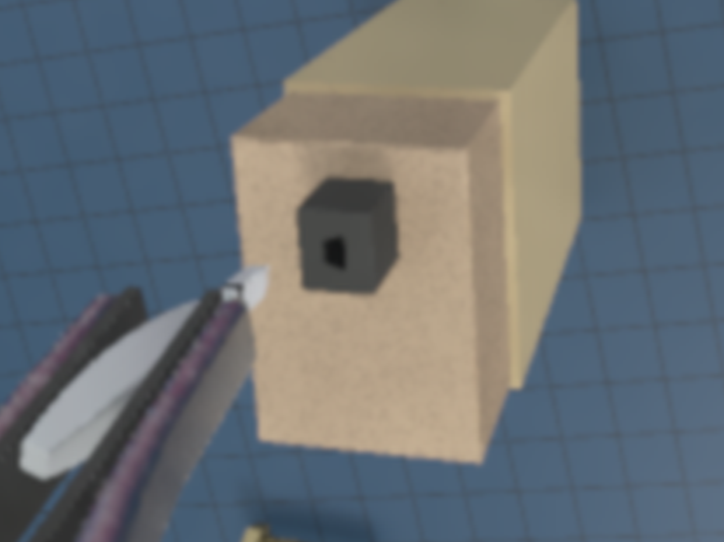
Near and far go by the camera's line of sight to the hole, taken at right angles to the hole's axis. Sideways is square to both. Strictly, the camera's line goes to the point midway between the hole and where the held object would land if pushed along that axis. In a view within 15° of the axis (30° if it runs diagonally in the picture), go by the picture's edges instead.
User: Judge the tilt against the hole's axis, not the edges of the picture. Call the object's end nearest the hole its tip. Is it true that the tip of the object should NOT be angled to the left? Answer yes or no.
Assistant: no
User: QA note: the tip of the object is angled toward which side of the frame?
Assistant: Right
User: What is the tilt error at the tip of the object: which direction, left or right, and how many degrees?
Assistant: Right, 7°
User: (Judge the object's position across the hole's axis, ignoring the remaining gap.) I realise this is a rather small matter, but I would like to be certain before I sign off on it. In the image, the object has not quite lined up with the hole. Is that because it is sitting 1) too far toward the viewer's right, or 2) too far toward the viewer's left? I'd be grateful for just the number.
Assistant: 2
